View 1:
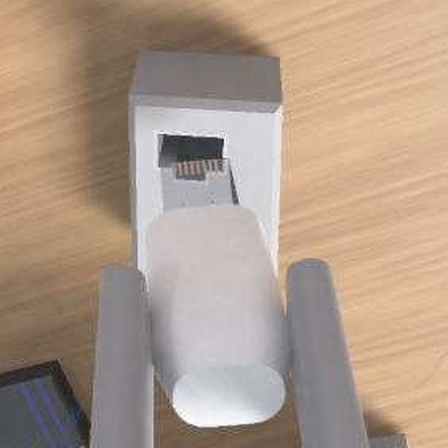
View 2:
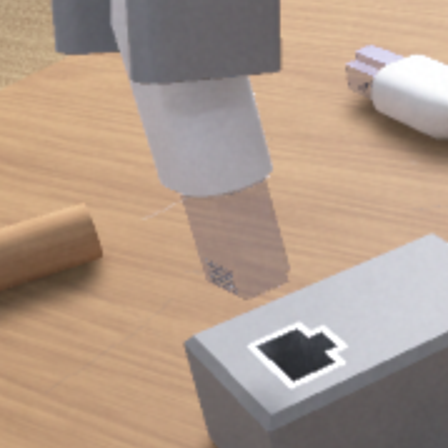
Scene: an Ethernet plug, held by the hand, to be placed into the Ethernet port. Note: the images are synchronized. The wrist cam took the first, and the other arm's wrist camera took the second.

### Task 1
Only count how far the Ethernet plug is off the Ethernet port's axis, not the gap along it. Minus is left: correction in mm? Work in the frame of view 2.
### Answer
4.3 mm
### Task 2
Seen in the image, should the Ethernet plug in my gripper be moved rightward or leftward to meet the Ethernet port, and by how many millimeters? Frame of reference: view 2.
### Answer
Rightward, 4.3 mm
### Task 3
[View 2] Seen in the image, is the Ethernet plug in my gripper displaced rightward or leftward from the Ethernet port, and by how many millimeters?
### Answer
Leftward, 4.3 mm
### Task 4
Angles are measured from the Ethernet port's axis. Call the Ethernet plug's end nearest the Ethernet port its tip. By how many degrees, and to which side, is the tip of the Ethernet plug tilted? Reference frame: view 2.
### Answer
3° to the right
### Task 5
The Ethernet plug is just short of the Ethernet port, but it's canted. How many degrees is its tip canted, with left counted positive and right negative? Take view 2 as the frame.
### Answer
-3°
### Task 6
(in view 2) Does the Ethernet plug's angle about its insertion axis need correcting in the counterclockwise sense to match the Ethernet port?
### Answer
No.
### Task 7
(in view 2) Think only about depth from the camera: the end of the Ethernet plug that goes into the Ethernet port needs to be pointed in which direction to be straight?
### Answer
Away from the camera
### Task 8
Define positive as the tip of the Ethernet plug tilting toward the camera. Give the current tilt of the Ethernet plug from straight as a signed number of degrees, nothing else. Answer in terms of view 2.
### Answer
9
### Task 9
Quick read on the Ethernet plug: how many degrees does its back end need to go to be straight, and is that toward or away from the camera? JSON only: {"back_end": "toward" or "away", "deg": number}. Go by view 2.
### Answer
{"back_end": "toward", "deg": 9}
